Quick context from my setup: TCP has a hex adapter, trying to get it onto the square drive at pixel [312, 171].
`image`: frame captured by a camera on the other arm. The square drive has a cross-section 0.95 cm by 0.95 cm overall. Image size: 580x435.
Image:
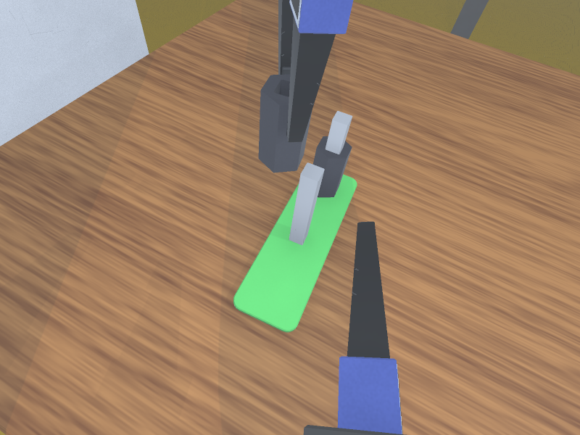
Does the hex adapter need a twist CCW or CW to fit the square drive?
It needs a 6° twist CW.

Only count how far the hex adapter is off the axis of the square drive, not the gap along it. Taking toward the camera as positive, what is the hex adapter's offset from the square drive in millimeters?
-4.5 mm

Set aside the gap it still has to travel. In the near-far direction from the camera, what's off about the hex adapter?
It's too far from the camera.

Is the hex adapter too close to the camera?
No.

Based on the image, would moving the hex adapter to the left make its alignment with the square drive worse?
Yes
